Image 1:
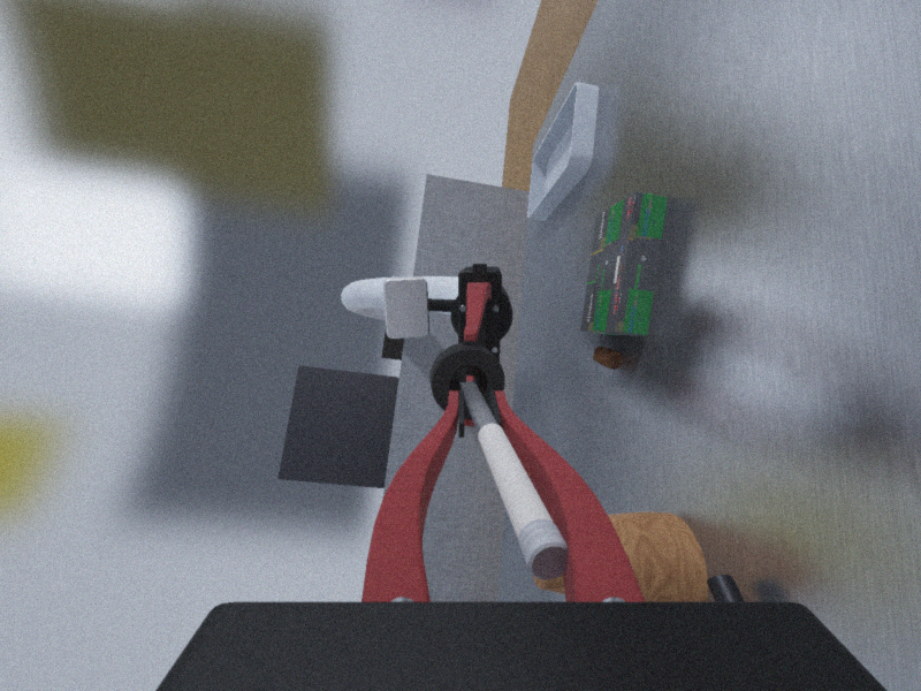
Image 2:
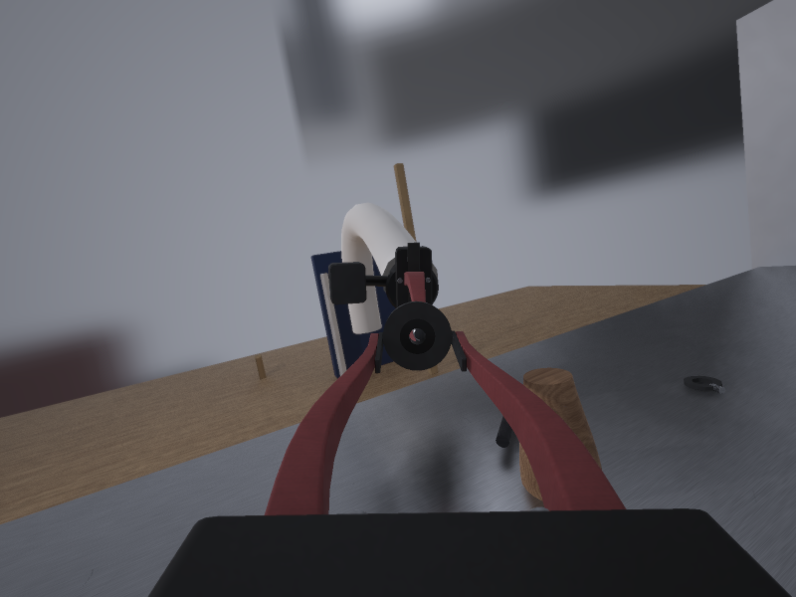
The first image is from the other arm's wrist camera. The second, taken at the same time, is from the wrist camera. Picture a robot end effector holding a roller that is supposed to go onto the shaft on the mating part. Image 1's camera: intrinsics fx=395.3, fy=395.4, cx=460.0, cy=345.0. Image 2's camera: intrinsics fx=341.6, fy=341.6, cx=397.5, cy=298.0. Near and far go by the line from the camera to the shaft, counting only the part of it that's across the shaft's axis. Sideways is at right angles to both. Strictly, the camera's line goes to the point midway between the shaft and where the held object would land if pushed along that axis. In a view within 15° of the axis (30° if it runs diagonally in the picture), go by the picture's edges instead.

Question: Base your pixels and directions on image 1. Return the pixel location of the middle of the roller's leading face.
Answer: (468, 384)
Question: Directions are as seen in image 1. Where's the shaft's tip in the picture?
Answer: (469, 388)
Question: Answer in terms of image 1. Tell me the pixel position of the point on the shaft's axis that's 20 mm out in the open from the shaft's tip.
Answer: (463, 375)
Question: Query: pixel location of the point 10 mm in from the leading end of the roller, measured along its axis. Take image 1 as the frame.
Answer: (465, 377)
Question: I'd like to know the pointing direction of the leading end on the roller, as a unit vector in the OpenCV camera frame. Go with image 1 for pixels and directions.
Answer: [0.14, 0.24, -0.96]
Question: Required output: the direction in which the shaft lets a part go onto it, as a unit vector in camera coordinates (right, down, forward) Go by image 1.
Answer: [0.14, 0.24, -0.96]
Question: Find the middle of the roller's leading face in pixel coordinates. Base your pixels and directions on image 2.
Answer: (416, 333)
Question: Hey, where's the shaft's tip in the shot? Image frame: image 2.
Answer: (420, 333)
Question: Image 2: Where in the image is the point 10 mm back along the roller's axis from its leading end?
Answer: (417, 336)
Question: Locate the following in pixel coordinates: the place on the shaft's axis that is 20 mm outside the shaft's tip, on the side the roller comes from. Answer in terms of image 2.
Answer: (422, 339)
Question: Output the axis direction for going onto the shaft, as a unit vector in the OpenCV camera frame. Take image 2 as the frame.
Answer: [0.01, -0.04, 1.00]
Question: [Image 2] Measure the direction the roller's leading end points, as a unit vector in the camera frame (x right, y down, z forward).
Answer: [0.01, -0.04, 1.00]
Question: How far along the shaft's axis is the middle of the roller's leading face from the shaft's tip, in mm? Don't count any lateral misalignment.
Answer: 0.3 mm
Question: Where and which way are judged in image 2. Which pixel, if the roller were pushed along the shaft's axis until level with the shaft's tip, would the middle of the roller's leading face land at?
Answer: (416, 333)
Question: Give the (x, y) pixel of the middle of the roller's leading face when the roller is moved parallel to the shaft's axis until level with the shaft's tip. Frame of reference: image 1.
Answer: (468, 384)
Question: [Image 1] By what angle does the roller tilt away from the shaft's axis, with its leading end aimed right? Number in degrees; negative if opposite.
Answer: 0
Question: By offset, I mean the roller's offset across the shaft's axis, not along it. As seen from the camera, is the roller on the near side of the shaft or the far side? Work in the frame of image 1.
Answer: near
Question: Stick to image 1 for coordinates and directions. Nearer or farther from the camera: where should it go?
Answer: farther
